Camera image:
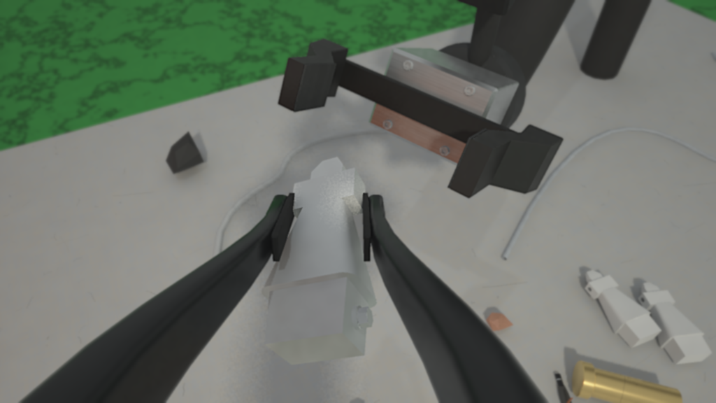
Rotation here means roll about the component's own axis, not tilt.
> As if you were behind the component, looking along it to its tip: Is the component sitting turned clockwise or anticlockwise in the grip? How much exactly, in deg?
22° anticlockwise

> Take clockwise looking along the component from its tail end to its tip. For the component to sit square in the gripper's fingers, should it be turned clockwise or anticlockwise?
Clockwise

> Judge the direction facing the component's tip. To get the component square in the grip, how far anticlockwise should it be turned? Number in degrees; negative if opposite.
22
